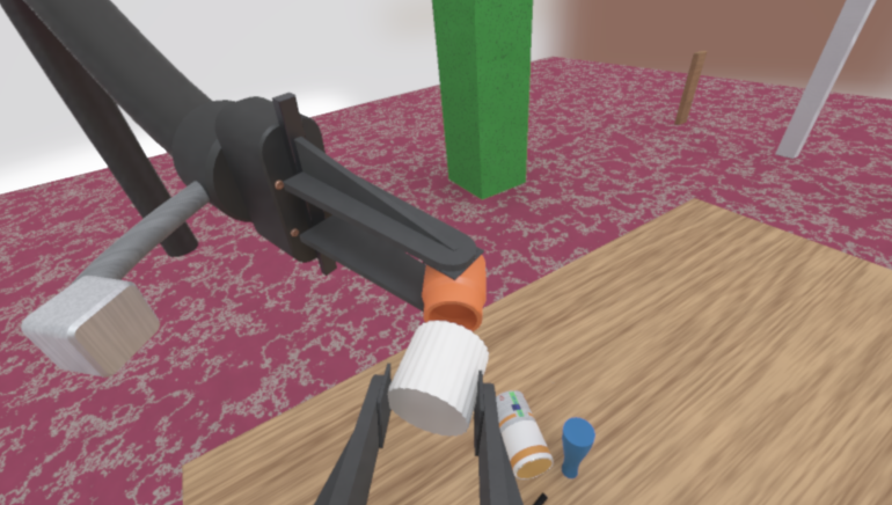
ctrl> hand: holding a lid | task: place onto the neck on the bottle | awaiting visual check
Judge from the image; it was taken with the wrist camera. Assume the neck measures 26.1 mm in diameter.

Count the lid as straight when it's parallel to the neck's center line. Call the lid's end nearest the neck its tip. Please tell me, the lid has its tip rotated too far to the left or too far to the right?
Too far to the right.

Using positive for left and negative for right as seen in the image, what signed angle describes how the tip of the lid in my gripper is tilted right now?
-15°
